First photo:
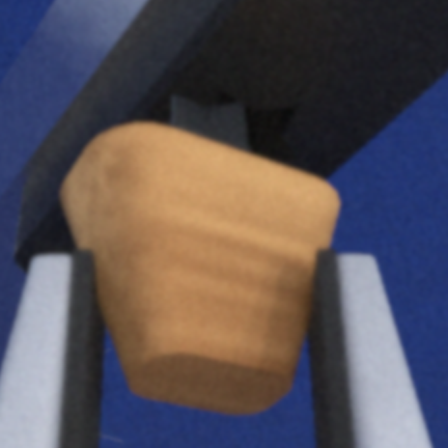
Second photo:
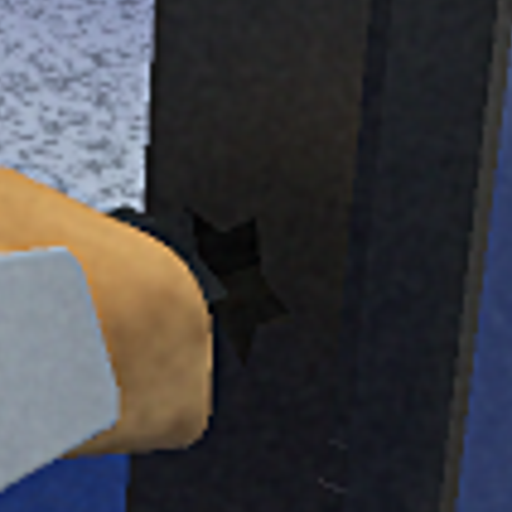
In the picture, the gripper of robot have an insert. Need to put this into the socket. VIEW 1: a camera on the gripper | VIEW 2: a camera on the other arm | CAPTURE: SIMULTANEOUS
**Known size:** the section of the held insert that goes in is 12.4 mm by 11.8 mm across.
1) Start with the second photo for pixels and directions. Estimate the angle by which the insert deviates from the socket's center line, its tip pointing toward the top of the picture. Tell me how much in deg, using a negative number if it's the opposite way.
2.0
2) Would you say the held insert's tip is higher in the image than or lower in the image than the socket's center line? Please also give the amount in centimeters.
0.29 cm higher
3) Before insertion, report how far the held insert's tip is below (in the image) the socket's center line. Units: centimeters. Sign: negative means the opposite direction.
-0.29
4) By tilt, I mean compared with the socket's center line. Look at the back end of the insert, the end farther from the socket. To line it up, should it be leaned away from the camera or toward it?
Away
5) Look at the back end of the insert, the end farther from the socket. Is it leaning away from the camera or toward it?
Toward it
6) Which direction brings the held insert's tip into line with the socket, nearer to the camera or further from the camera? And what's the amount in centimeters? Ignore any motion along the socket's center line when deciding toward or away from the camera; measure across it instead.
0.46 cm nearer
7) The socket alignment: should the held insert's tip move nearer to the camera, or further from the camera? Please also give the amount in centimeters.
0.46 cm nearer
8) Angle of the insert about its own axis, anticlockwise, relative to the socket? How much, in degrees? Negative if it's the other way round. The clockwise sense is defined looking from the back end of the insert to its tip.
3.9
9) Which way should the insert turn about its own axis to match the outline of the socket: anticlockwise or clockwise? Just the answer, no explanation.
clockwise
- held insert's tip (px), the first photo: (200, 129)
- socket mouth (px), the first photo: (244, 135)
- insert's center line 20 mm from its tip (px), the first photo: (206, 281)
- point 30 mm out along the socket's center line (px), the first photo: (245, 364)
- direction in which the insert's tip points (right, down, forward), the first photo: [-0.08, -0.87, 0.48]
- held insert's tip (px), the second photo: (173, 265)
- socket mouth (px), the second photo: (230, 281)
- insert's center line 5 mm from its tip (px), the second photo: (129, 283)
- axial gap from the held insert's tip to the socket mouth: 0.13 cm
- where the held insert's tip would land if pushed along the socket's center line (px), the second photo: (184, 261)
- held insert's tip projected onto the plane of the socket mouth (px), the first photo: (200, 120)
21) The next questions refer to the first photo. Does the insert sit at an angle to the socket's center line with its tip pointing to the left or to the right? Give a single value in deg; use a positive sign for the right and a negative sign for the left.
-3.1
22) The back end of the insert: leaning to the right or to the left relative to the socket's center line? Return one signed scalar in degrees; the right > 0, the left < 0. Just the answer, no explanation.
3.1
